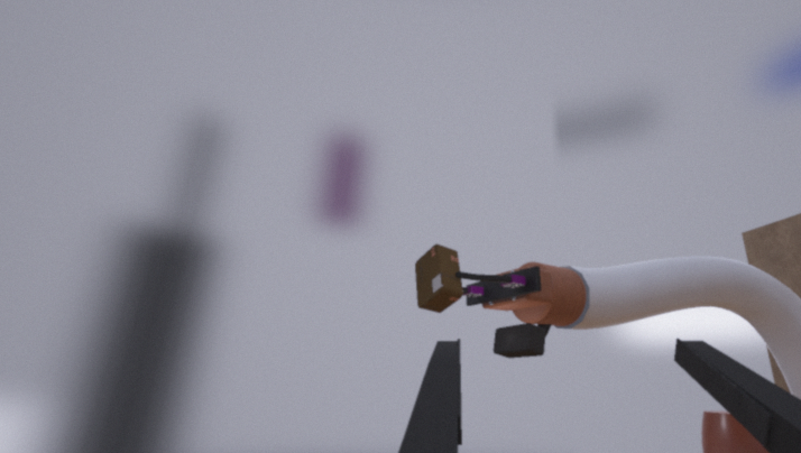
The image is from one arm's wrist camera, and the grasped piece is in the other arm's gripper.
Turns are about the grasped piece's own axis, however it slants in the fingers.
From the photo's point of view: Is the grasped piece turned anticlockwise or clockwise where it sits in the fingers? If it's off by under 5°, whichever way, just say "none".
anticlockwise

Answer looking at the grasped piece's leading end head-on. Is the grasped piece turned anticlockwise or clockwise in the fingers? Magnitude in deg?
18° anticlockwise

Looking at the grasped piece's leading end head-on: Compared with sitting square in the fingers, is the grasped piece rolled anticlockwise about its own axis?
yes
